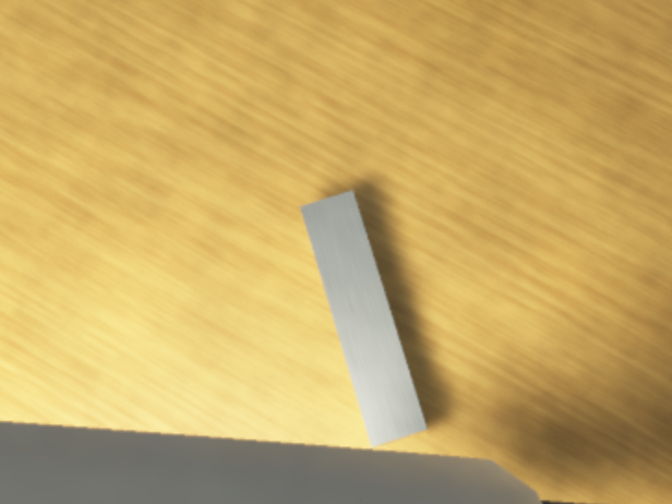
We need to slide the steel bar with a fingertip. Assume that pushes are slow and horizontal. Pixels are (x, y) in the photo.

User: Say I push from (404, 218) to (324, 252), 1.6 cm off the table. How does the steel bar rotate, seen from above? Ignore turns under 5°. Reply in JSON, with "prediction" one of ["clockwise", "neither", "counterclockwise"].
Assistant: {"prediction": "counterclockwise"}
